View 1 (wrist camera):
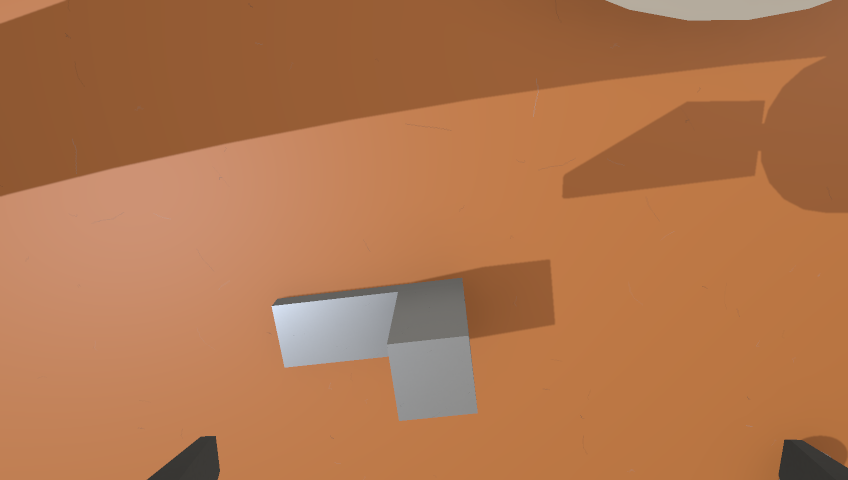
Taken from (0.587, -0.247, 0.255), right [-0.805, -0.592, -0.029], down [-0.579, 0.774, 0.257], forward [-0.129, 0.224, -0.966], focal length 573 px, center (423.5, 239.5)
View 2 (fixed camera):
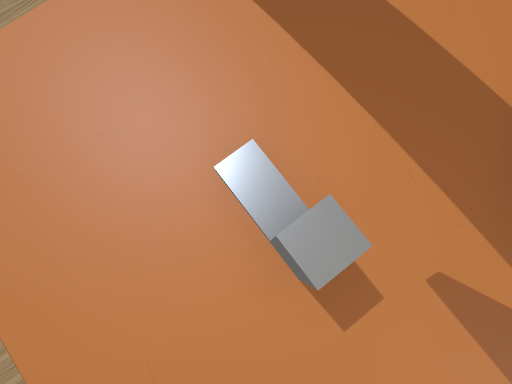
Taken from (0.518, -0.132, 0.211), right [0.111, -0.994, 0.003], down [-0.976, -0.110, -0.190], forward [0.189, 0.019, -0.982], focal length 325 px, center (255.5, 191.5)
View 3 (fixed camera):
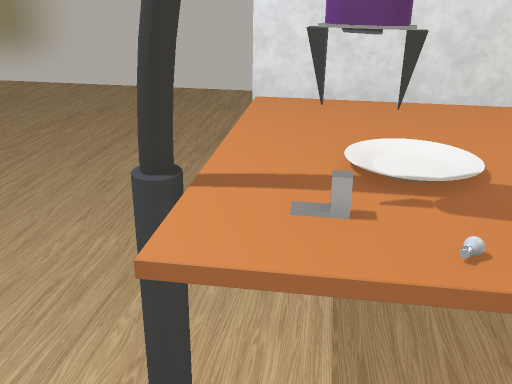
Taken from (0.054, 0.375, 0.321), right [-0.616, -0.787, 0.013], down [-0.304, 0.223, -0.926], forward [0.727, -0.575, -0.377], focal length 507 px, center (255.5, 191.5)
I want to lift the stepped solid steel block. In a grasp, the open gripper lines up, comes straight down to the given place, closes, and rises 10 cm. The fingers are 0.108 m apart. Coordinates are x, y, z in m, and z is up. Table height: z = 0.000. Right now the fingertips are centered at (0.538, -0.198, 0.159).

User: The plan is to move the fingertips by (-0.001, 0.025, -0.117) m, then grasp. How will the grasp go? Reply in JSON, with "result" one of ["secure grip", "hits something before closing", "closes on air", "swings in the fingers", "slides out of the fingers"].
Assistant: {"result": "secure grip"}
